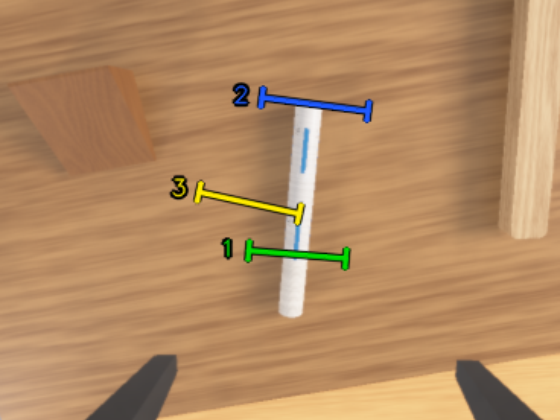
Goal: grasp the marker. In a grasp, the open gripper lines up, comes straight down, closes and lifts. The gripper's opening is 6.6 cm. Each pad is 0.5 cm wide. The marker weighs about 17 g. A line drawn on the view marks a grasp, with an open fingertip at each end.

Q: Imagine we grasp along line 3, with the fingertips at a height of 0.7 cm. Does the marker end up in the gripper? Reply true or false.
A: false
